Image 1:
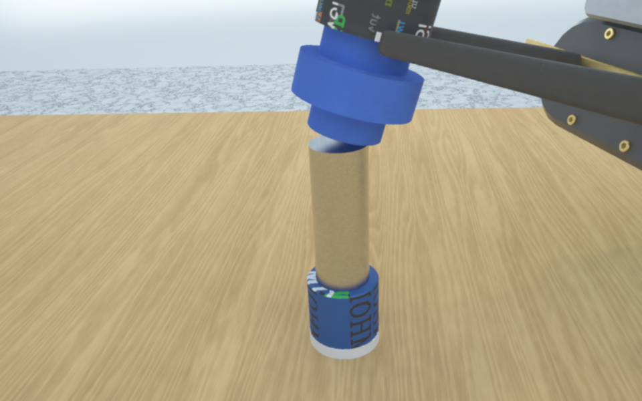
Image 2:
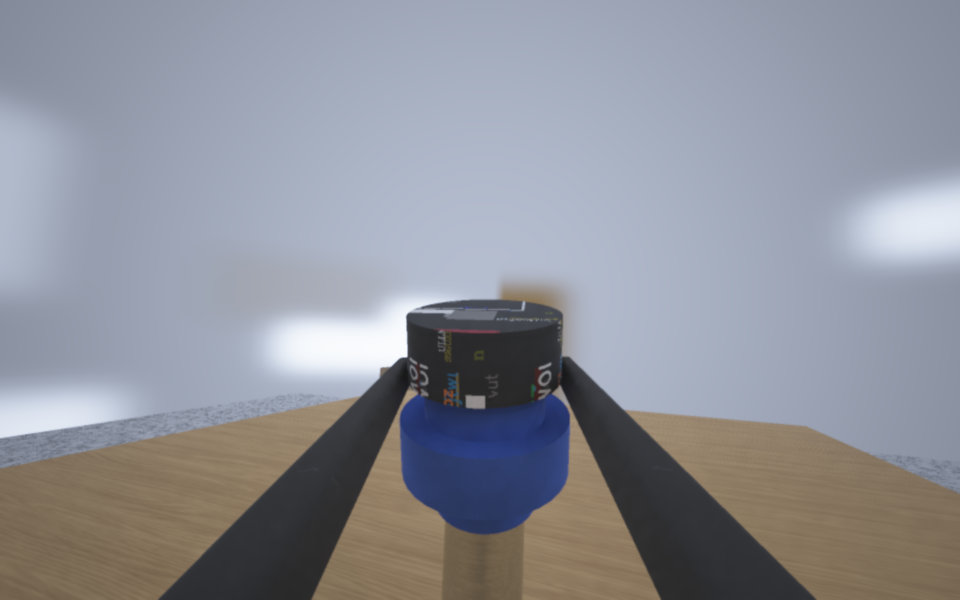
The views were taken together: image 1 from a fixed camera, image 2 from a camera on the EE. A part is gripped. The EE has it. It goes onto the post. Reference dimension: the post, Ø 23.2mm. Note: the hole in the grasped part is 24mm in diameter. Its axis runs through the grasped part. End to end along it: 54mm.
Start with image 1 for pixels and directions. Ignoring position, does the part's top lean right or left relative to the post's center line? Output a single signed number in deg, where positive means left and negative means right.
-16
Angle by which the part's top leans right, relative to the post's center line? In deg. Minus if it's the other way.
16
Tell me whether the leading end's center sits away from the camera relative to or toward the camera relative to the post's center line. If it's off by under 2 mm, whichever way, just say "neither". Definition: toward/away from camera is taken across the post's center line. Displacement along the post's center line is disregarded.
neither
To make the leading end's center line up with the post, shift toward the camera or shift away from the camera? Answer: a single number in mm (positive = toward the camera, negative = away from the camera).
0.5
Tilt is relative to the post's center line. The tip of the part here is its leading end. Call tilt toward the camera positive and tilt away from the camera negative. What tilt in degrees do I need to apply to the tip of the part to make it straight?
-2°
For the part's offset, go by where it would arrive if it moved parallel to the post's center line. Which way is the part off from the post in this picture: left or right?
right
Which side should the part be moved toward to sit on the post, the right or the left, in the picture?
left
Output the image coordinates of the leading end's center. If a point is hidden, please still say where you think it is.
(344, 131)
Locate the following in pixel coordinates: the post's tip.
(338, 142)
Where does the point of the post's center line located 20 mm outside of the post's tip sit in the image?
(336, 91)
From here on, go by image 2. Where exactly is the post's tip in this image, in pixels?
(485, 508)
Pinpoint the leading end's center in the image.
(485, 496)
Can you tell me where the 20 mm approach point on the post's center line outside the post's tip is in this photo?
(487, 437)
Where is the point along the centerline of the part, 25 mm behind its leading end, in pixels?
(484, 415)
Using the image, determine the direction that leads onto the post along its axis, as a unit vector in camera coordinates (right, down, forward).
[-0.04, 0.99, -0.11]
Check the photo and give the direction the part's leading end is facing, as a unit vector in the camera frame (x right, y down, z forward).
[0.00, 0.99, 0.17]
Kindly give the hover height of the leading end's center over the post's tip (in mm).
4.2 mm
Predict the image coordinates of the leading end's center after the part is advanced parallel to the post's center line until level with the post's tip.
(484, 511)
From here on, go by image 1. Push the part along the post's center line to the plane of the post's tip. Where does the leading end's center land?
(344, 142)
